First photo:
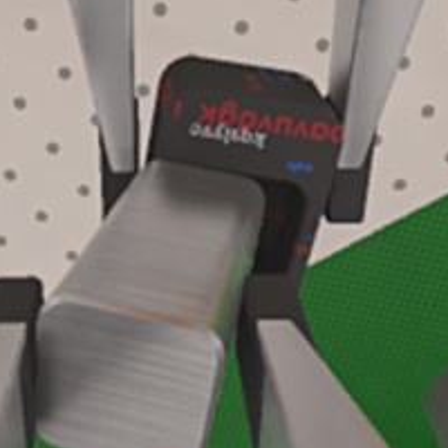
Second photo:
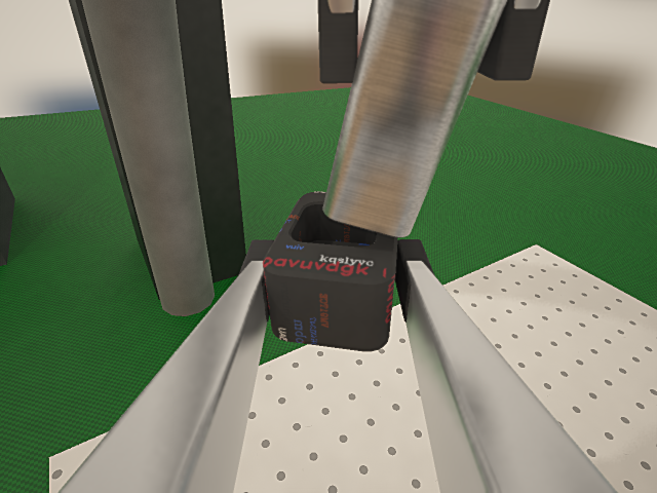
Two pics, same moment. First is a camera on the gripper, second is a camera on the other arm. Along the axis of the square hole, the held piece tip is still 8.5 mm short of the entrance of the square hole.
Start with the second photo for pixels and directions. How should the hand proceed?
Tilt the held piece's back end 13.2° to the left and 3.6° away from the viewer, pivoting on its tip. Move the held piece 10.7 mm to the left and 5.6 mm away from the viewer. Then slide it straight in.

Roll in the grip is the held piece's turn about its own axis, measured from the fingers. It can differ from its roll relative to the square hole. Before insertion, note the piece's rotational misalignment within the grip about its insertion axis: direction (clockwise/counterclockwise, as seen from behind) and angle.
Clockwise, 8.5°

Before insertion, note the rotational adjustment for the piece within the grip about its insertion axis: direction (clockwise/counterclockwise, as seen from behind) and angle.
Counterclockwise, 8.5°
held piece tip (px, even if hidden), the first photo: (193, 227)
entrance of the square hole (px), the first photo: (235, 234)
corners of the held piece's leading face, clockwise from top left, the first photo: (144, 159), (265, 184), (241, 292), (128, 267)
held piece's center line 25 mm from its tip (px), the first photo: (172, 274)
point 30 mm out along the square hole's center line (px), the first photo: (251, 300)
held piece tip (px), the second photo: (368, 208)
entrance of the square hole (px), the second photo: (337, 221)
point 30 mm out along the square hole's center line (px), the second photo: (336, 139)
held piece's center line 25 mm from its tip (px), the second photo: (390, 137)
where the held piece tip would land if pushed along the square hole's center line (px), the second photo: (367, 230)
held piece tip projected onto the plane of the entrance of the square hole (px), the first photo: (191, 211)

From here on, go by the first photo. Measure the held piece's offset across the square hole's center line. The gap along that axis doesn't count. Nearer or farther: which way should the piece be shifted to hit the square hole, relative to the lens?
Farther

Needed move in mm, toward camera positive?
-8.0 mm
